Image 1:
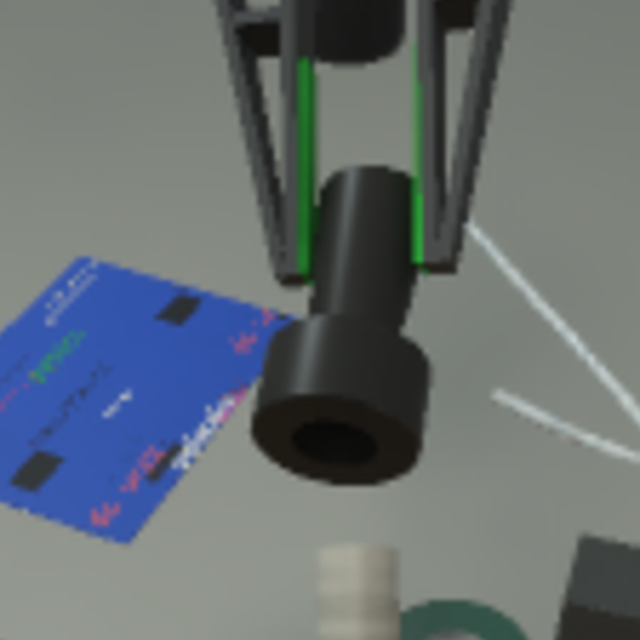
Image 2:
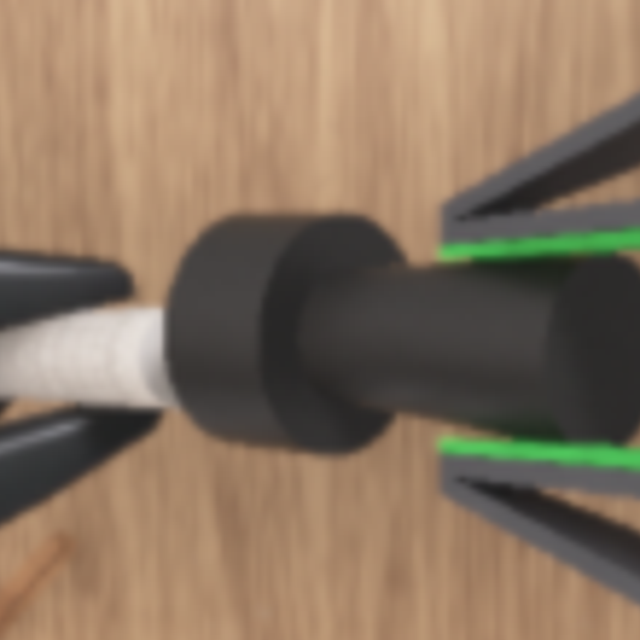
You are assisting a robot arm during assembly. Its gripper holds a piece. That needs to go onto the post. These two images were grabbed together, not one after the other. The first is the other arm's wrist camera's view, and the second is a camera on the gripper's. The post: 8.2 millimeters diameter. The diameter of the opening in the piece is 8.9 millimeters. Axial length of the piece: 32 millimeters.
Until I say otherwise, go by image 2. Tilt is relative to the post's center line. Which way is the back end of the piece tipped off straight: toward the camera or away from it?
The back end is tipped away from the camera.

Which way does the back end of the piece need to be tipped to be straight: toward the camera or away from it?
The back end needs to be tipped toward the camera.

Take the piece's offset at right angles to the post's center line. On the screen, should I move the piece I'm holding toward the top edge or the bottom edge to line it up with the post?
bottom

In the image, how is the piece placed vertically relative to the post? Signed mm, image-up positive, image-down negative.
+2 mm

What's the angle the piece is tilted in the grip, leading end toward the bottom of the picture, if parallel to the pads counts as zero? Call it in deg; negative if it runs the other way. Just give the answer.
-3

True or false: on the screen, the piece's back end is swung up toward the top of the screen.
False
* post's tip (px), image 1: (357, 550)
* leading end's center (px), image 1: (334, 444)
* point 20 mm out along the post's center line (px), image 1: (356, 358)
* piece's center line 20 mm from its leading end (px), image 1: (362, 288)
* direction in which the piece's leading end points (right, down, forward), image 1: [-0.14, 0.88, -0.45]
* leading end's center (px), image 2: (243, 328)
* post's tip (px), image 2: (184, 358)
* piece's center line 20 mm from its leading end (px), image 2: (457, 343)
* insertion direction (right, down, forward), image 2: [-0.31, 0.00, 0.95]
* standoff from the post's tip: 11 mm
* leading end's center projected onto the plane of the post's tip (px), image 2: (182, 329)
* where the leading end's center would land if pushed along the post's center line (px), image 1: (335, 550)

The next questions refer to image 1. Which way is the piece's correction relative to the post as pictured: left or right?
Right

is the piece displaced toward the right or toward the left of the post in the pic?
toward the left

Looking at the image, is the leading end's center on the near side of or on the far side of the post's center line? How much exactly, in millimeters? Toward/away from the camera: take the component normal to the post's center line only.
0 mm
